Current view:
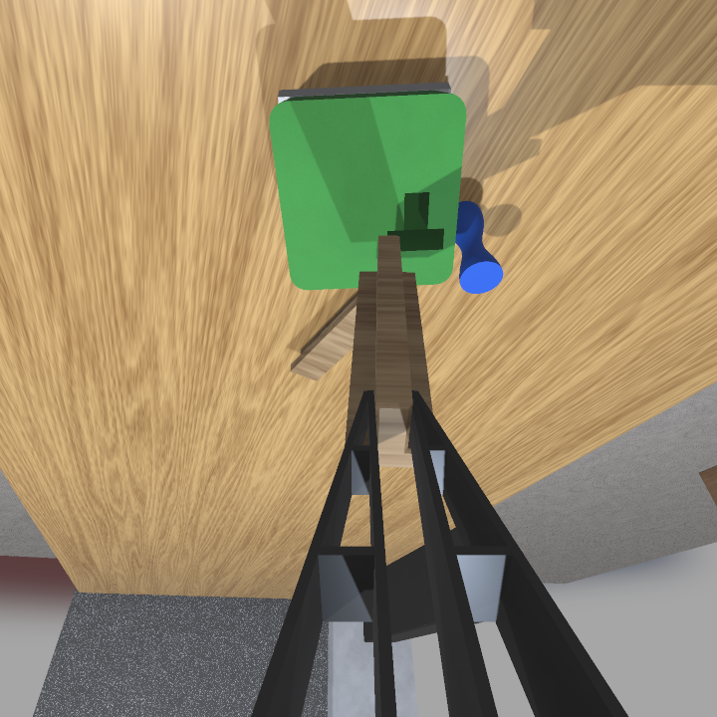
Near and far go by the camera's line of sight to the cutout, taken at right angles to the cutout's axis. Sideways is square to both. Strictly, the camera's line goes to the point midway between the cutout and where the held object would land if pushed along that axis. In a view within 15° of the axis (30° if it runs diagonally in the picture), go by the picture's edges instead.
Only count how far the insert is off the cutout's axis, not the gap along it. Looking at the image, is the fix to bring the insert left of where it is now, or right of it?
The fix is to bring it right.
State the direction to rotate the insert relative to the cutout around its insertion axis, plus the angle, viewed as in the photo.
counterclockwise, 2°
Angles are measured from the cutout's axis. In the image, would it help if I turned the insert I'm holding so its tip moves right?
No
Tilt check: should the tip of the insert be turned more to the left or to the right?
left
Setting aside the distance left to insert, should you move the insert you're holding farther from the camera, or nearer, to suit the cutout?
Nearer
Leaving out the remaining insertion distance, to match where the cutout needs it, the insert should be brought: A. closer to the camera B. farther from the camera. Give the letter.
A
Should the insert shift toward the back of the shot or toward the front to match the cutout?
Toward the front
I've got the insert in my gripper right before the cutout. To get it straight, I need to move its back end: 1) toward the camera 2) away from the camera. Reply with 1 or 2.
1
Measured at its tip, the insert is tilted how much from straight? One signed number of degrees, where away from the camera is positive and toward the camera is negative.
-4°
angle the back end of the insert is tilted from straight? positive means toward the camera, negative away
-4°
